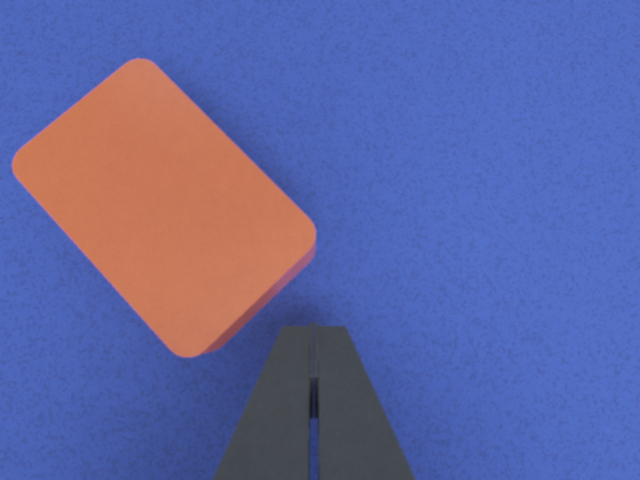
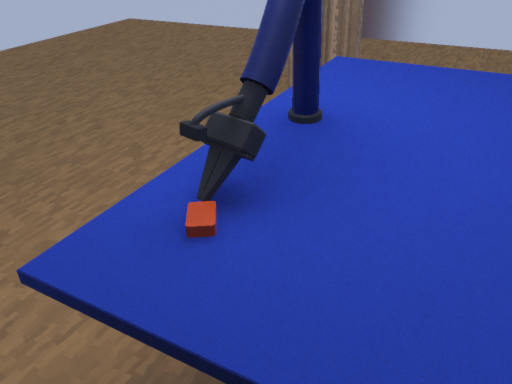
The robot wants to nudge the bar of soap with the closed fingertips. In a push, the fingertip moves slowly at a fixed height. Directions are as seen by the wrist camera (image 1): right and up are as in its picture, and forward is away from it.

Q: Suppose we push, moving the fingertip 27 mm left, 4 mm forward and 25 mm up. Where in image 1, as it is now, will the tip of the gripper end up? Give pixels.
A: (222, 253)

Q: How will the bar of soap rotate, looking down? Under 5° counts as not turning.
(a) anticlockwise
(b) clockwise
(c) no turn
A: c
